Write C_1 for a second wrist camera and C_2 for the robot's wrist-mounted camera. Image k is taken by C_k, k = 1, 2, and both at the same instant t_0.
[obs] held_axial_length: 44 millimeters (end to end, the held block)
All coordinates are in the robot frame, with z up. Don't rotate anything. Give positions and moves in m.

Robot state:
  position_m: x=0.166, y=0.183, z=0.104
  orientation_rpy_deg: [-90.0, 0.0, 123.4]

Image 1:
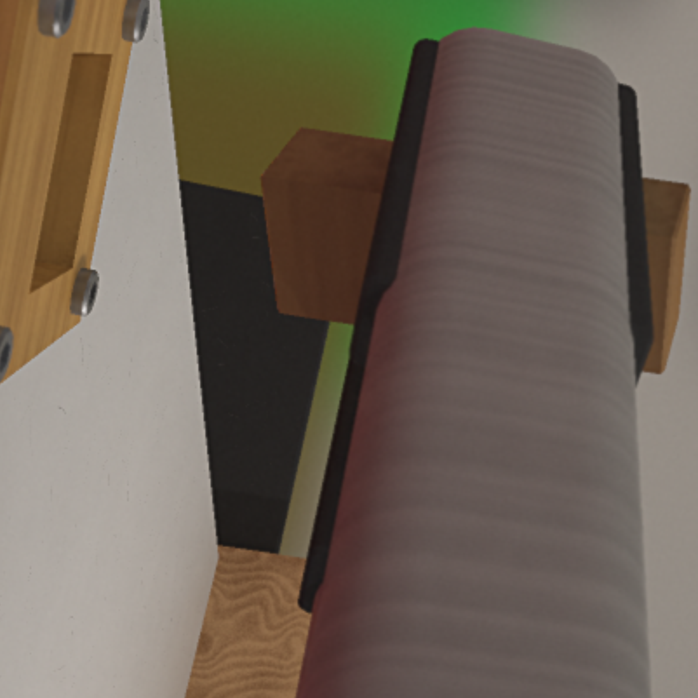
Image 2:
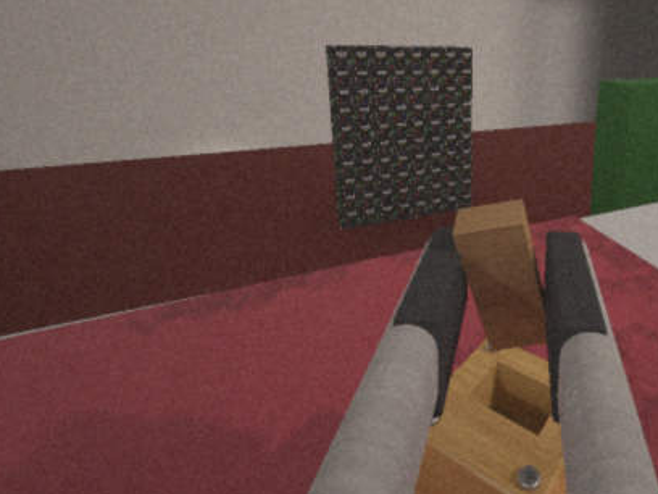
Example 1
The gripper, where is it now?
x=0.166, y=0.183, z=0.104
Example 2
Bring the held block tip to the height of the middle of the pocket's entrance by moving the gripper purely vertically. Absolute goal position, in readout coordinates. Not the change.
x=0.166, y=0.183, z=0.082
